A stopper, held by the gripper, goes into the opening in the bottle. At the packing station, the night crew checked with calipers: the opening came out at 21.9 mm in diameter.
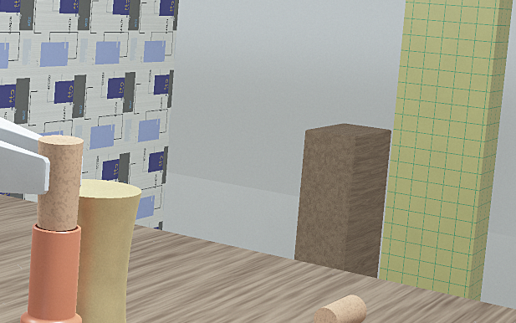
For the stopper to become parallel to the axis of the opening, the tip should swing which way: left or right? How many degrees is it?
left, 1°
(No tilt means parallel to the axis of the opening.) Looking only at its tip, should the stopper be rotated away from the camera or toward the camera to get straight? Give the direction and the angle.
Toward the camera, 3°
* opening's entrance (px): [56, 226]
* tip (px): [56, 225]
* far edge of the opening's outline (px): [57, 221]
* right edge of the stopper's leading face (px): [76, 225]
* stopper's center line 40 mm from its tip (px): [60, 148]
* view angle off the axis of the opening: 77°
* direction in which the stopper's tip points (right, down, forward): [-0.06, 0.98, 0.17]
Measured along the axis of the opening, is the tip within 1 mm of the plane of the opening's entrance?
yes
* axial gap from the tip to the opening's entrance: 1 mm
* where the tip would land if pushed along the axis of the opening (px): [56, 226]
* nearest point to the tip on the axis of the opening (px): [56, 225]
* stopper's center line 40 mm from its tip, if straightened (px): [61, 147]
